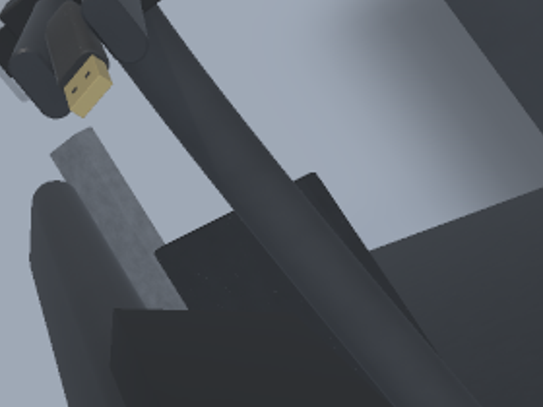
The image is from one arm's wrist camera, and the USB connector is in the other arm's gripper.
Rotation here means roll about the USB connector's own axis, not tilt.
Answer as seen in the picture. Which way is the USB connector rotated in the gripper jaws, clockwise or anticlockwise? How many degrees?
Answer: 14 degrees anticlockwise
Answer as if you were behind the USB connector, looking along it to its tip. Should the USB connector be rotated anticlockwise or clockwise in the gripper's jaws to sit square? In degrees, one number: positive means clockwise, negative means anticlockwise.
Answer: -14
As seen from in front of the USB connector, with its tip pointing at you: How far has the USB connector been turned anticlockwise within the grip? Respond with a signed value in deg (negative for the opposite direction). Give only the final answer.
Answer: 14
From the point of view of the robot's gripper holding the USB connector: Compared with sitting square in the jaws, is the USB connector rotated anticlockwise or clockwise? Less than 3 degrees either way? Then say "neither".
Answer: clockwise
